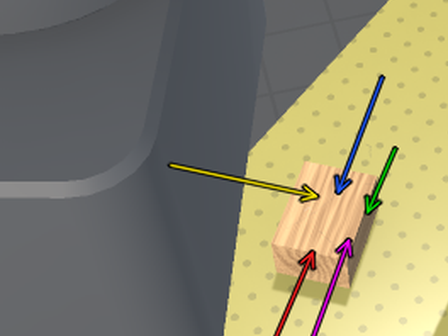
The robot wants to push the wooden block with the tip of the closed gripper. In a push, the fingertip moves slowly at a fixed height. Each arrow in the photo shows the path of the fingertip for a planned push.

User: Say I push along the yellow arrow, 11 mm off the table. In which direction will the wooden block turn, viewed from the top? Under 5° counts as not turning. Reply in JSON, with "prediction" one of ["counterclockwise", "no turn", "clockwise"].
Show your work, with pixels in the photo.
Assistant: The push goes from (170, 165) to (316, 196).
In the photo, it goes mostly right.
The center of mass is at (327, 224). Projected to the push's height, it's at (326, 217).
The push's line passes above the center of mass.
Pushing right, above the center of mass, turns it clockwise.
Answer: {"prediction": "clockwise"}
